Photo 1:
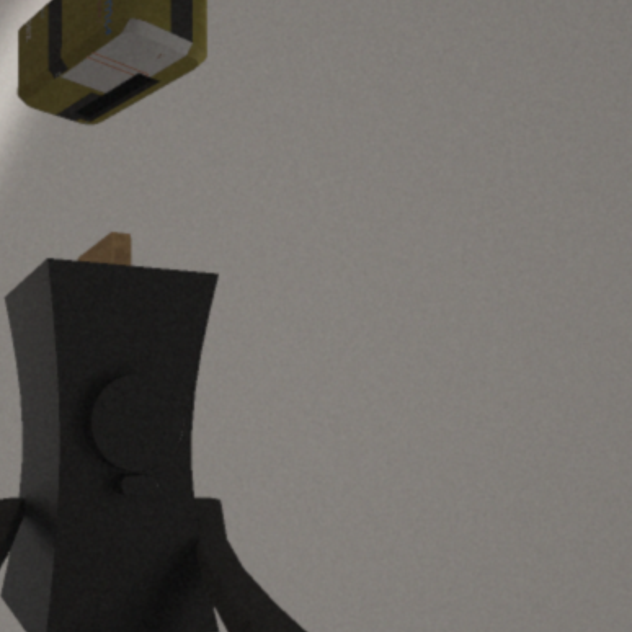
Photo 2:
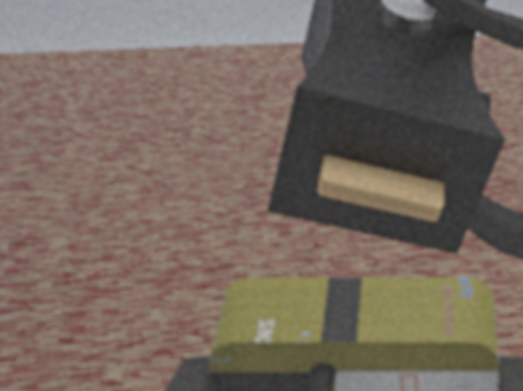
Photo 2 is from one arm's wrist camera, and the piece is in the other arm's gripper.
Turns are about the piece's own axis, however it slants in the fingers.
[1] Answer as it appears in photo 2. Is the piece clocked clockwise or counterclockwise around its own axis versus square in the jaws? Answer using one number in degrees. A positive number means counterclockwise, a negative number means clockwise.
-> 22.3
